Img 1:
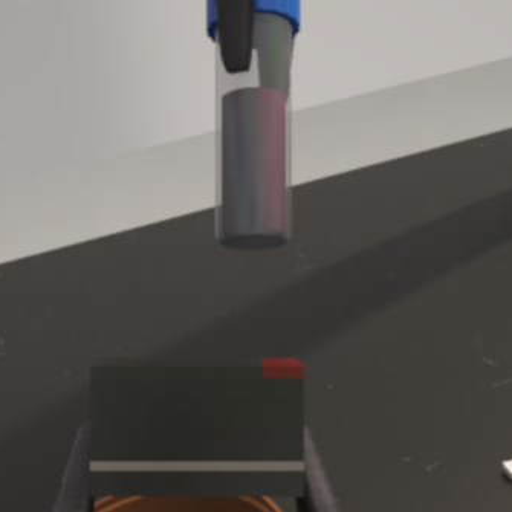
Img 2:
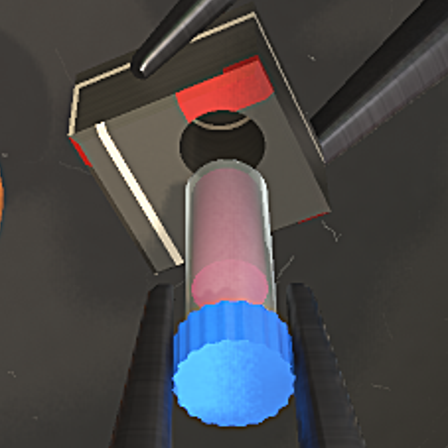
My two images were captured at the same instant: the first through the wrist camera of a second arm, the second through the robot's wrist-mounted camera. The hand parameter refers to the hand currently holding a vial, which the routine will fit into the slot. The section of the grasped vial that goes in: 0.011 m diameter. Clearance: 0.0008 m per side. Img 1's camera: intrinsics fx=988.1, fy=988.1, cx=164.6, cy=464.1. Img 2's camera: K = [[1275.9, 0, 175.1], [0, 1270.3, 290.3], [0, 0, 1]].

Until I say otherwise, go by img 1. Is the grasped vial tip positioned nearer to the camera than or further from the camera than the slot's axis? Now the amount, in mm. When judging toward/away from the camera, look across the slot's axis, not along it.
Nearer, 1.7 mm

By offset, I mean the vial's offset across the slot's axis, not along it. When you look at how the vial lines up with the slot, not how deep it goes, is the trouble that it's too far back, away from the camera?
No

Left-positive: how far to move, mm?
4.4 mm

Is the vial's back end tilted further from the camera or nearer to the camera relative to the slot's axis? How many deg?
0°

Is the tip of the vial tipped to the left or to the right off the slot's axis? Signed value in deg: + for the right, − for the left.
0
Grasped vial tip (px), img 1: (253, 242)
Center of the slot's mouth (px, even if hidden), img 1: (223, 365)
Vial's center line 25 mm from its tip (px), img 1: (253, 71)
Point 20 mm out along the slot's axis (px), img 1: (223, 230)
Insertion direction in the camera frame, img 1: [0.00, 1.00, -0.01]
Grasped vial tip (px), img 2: (225, 190)
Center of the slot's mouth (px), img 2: (222, 146)
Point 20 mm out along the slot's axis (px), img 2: (225, 228)
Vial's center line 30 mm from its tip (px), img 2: (231, 339)
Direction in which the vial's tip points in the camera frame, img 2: [0.01, -0.64, 0.77]
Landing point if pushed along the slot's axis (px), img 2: (223, 119)
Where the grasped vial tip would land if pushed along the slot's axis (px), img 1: (253, 363)

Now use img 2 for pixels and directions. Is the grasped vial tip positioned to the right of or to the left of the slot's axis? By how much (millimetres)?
Right, 0.3 mm
